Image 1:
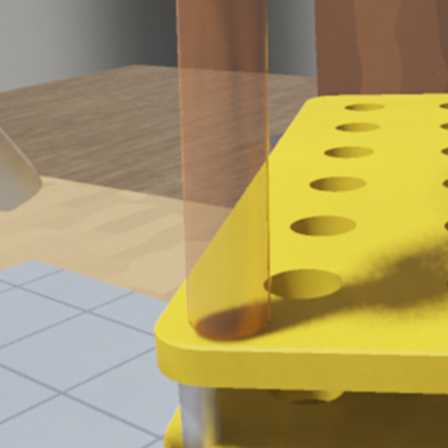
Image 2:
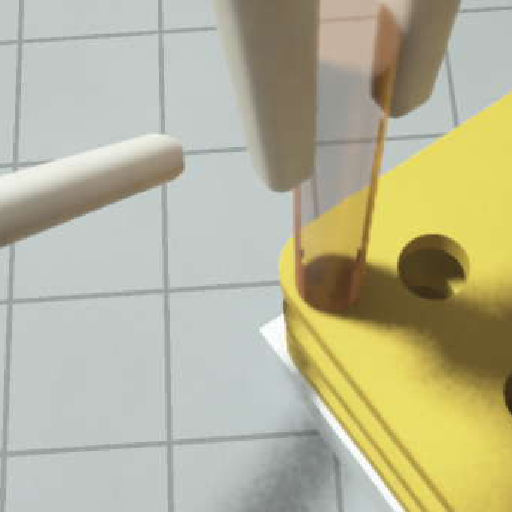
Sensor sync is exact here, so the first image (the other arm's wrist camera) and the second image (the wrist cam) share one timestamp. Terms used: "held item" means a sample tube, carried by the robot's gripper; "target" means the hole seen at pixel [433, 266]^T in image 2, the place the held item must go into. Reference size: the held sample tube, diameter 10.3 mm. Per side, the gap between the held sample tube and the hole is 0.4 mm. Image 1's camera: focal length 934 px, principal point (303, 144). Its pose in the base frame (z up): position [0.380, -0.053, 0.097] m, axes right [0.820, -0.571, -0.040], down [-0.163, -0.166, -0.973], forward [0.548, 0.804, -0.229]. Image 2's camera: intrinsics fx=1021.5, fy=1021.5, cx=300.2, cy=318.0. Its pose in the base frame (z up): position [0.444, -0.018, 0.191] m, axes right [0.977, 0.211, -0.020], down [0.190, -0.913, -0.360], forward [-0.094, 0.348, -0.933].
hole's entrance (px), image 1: (303, 283)
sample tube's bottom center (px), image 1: (229, 324)
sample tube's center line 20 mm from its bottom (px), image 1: (225, 167)
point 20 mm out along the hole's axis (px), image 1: (296, 141)
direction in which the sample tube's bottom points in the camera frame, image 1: [0.00, 0.97, 0.23]
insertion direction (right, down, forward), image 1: [0.04, 0.97, 0.23]
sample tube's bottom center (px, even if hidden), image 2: (328, 281)
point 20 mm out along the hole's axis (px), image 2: (449, 205)
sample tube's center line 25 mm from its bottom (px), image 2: (333, 210)
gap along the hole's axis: 0.3 mm
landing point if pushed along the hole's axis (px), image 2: (328, 282)
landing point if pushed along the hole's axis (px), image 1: (229, 326)

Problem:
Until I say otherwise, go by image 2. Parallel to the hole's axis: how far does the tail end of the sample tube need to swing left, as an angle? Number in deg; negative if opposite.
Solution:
1

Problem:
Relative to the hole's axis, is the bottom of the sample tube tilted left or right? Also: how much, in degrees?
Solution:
1 degree left

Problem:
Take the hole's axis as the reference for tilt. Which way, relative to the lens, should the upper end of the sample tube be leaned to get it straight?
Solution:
Away from the lens

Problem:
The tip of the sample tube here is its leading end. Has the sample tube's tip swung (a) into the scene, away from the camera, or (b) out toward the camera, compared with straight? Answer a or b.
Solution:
a

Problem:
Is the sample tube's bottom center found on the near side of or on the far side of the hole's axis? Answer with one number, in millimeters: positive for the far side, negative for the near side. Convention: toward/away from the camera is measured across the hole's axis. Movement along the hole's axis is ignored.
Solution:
-4.9

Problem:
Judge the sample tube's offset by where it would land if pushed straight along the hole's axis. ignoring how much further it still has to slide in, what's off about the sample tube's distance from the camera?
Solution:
it's too close
